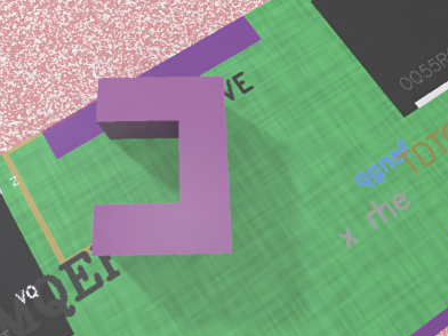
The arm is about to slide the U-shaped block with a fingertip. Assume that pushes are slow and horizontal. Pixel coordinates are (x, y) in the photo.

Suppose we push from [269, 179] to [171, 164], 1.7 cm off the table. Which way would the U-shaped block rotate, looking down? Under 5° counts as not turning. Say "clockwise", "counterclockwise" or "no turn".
no turn

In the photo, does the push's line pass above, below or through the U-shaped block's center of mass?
Through it
